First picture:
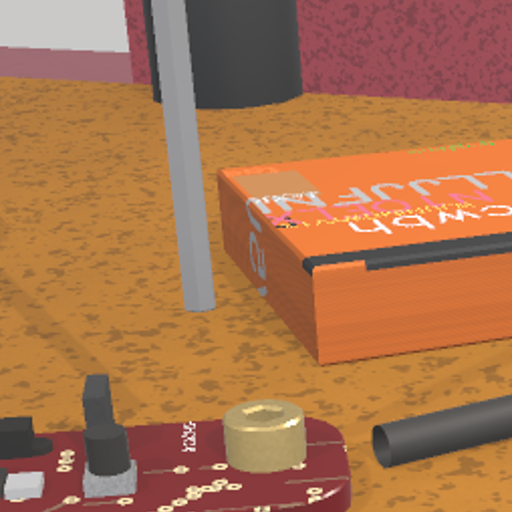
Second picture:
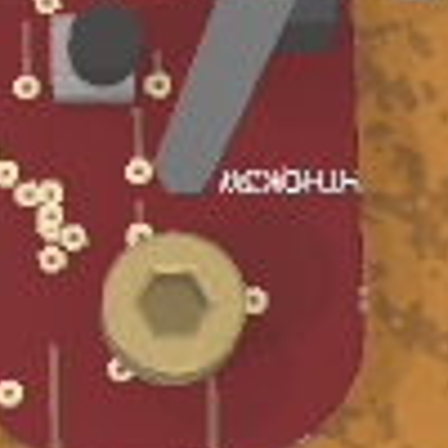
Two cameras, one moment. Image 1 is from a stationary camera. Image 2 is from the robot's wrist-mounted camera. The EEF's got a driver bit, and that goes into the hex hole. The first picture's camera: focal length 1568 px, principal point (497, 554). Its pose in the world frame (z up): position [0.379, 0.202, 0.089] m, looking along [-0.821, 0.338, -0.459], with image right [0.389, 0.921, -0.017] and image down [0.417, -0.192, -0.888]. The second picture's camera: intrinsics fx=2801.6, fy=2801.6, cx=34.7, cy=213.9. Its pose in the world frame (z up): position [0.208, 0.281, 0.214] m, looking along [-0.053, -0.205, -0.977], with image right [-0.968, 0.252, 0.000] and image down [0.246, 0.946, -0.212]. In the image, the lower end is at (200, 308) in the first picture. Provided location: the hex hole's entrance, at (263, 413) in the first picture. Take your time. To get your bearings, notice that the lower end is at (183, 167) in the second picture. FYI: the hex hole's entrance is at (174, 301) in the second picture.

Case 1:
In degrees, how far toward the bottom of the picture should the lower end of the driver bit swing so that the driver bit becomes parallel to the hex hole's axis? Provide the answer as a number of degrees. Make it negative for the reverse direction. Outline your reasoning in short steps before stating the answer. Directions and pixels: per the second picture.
Lower end at (183, 167)
30 mm back along its center line: (234, 49)
If it were straight, that would be at (210, 49)
The difference has a component of 0.2 px toward the top of the picture
At about 16.48 px/mm, that's 0.2 / 16.48 = 0.0 mm
Its upper end leans asin(0.0 / 30) = 0° that way
Final answer: 0

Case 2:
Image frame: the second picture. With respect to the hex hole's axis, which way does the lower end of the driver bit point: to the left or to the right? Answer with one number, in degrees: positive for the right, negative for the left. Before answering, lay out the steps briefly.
Lower end at (183, 167)
30 mm back along its center line: (234, 49)
If it were straight, that would be at (210, 49)
The difference has a component of 24.5 px to the right
At about 17.08 px/mm, that's 24.5 / 17.08 = 1.4 mm
Its upper end leans asin(1.4 / 30) = 3° that way, so its lower end points to the left
Final answer: -3

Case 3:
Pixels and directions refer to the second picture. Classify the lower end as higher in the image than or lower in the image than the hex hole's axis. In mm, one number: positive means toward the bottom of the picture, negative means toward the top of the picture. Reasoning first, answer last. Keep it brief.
Lower end at (183, 167), hex hole at (174, 301)
Gap along the axis ≈ 14.8 mm
Pushed straight in, it lands at (173, 212)
Its miss has a component of 88.1 px toward the top of the picture
Scale that way ≈ 13.26 px/mm
Offset = 88.1 / 13.26 = 6.6 mm
Final answer: -6.6

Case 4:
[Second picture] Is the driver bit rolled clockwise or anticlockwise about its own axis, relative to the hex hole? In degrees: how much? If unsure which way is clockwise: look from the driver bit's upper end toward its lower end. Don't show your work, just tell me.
clockwise, 1 degree
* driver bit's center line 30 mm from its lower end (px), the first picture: (174, 63)
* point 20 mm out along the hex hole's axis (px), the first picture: (249, 266)
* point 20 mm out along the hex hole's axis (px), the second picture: (189, 246)
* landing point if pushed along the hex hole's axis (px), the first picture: (212, 416)
